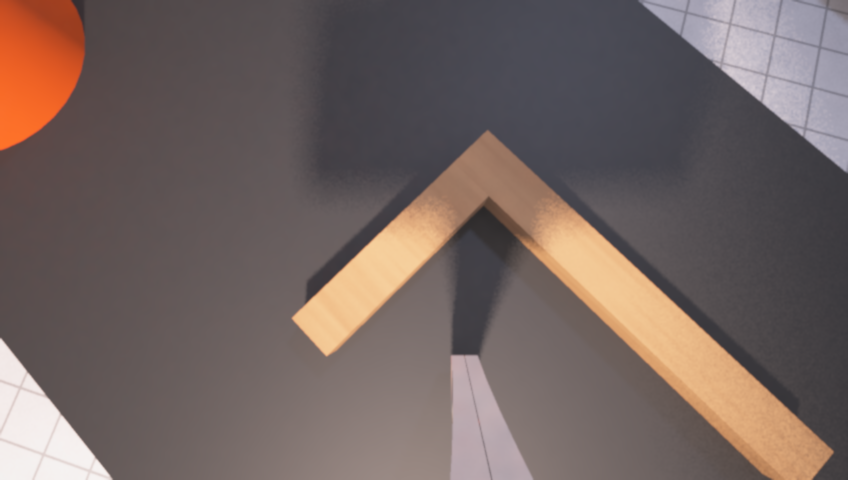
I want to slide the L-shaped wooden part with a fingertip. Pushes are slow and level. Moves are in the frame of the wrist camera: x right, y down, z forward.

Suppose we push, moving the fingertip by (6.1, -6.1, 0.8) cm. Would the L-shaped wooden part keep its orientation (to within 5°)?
Yes
